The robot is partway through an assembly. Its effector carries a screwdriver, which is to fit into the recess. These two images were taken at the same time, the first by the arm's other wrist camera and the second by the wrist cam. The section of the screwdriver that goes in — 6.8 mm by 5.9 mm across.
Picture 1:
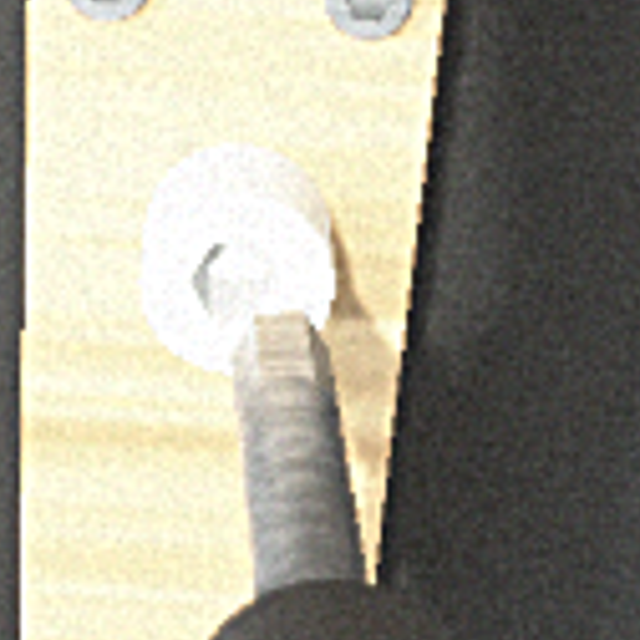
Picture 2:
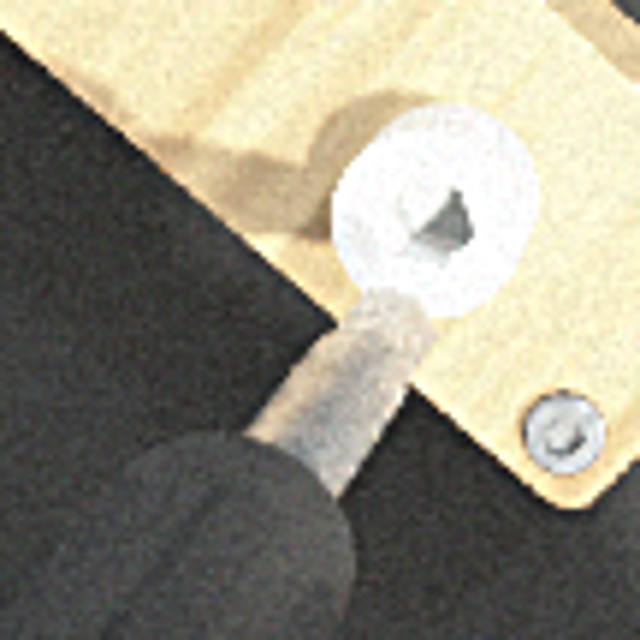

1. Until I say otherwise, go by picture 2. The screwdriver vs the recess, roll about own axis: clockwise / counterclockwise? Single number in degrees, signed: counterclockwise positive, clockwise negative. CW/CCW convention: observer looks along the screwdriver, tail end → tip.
4
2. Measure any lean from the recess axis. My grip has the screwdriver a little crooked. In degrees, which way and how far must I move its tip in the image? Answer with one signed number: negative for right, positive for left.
3°
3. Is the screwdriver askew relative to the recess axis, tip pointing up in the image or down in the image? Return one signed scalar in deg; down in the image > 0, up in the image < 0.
-2
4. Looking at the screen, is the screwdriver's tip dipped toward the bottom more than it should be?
No
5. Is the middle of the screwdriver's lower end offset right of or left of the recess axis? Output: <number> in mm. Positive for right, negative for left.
-0.3
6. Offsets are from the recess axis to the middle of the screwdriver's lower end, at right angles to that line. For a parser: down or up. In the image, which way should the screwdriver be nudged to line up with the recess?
up
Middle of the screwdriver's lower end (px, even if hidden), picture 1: (278, 347)
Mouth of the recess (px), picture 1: (237, 286)
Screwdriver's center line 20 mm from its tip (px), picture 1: (299, 506)
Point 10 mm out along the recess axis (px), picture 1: (235, 349)
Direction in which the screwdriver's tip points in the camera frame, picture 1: [-0.06, -0.63, 0.78]
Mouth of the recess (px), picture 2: (427, 225)
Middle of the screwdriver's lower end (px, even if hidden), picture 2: (391, 326)
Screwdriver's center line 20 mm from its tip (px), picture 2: (315, 432)
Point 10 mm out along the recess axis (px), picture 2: (403, 262)
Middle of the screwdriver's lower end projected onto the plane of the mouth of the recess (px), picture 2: (424, 272)
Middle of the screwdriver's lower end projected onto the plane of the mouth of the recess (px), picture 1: (278, 261)
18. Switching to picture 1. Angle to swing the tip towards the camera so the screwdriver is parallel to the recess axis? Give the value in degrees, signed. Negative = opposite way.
-2
